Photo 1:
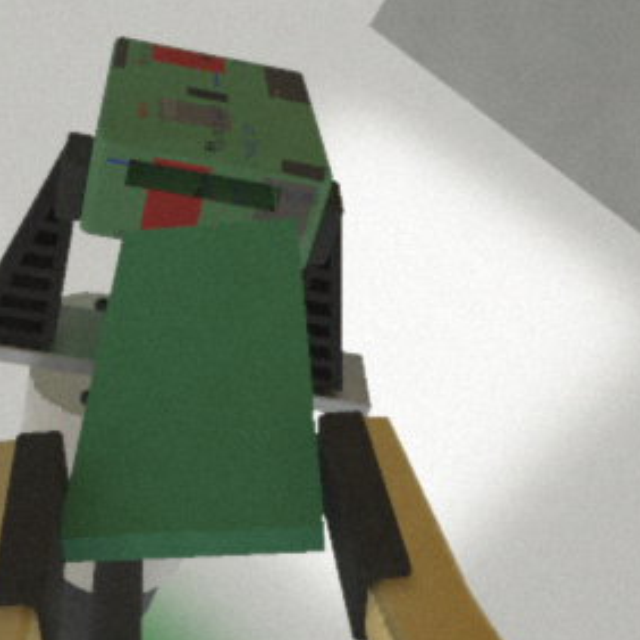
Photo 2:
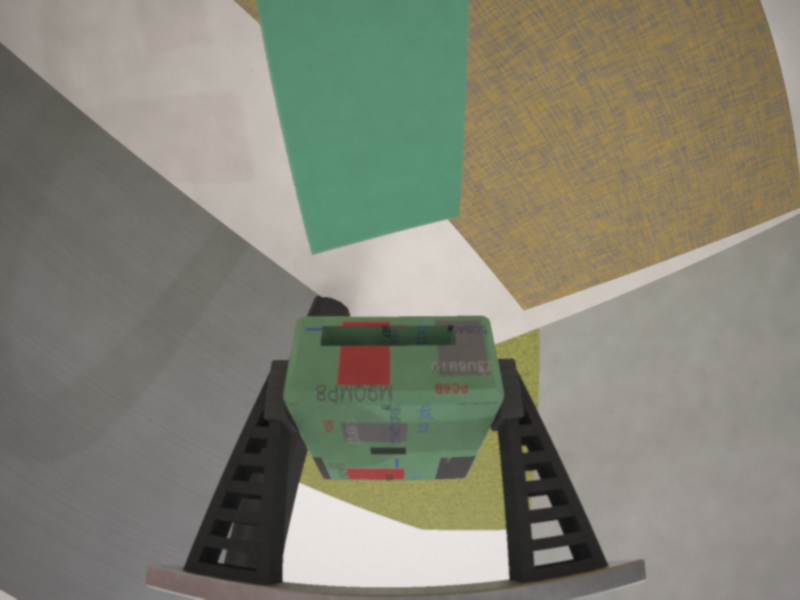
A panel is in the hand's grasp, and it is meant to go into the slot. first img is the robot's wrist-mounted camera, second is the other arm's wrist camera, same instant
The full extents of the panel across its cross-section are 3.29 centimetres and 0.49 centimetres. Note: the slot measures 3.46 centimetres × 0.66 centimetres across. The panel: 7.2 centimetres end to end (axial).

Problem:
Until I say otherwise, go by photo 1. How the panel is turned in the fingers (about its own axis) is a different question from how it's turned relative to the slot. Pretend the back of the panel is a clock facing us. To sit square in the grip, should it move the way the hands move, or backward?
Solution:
It should move the way the hands move, 5°.

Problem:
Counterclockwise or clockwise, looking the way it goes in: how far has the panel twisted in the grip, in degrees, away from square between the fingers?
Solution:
counterclockwise, 5 degrees

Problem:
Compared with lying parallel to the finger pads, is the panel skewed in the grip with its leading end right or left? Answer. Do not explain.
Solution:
Right

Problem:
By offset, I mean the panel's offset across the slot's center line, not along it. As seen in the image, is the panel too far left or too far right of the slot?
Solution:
Too far right

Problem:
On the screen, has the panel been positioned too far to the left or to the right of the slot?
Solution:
It has been positioned too far to the right.

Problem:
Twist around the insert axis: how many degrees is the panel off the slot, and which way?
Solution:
19°, counterclockwise

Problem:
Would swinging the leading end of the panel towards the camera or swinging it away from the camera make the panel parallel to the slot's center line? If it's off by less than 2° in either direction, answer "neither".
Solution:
neither

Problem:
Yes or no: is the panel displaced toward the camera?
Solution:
Yes

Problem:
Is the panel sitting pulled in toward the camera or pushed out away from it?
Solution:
Pulled in toward the camera, 5.4 mm.

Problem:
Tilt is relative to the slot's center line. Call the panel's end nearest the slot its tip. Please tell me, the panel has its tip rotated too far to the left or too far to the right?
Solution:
Too far to the right.

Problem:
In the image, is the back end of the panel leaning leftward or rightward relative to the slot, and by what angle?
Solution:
Leftward, 3°

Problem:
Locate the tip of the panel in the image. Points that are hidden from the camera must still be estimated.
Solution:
(210, 234)

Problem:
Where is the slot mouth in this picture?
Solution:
(204, 186)

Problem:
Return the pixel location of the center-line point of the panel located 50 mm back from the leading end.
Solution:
(199, 421)

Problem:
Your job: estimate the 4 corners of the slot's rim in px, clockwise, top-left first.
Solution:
(129, 158), (283, 187), (275, 212), (124, 185)

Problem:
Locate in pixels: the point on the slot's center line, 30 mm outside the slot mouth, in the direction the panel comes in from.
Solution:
(206, 258)

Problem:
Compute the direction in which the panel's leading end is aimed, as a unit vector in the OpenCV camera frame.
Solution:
[0.05, -0.52, 0.85]

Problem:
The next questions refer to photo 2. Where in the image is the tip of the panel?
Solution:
(384, 228)

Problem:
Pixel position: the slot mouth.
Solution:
(388, 335)

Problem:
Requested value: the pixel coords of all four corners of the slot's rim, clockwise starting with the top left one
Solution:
(322, 325), (453, 325), (456, 345), (320, 345)

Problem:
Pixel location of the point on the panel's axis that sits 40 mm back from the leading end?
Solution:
(369, 40)

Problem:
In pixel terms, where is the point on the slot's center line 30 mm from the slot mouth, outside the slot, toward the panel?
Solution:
(386, 244)

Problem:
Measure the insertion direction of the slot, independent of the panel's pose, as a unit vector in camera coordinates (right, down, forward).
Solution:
[-0.01, 0.68, 0.74]

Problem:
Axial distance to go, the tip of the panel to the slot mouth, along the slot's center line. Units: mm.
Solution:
30.1 mm

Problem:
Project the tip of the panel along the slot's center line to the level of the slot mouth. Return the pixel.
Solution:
(386, 319)

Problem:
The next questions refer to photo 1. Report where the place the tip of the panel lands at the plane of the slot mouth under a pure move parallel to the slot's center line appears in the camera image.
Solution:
(207, 164)

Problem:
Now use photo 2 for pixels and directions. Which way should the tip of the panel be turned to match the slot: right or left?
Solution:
Left
